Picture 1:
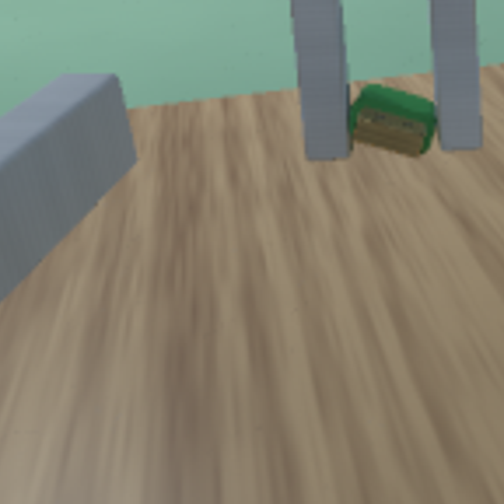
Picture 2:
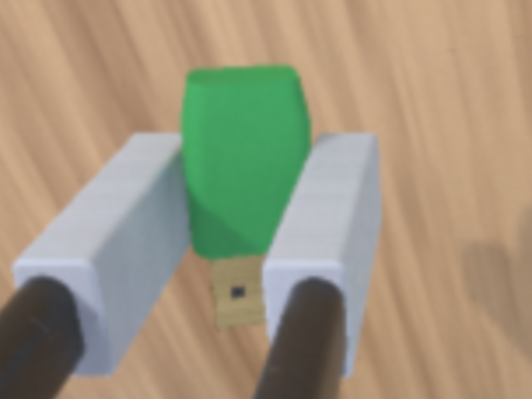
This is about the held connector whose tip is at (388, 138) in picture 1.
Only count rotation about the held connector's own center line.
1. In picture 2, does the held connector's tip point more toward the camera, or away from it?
Away
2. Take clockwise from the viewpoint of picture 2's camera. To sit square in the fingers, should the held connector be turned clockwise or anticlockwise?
Clockwise
